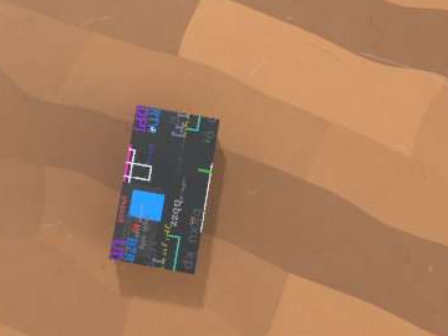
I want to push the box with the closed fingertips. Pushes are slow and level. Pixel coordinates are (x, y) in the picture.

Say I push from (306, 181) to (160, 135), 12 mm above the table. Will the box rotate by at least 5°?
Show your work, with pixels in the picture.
In the picture, it goes mostly left.
The center of mass is at (164, 187).
The push's line passes above the center of mass.
Pushing left, above the center of mass, turns it counterclockwise.
Answer: Yes
